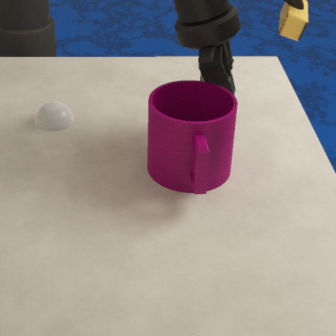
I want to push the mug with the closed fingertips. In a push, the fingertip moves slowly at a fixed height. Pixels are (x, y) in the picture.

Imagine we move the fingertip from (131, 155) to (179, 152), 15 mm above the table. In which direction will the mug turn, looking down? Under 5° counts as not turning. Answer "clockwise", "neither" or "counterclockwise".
clockwise
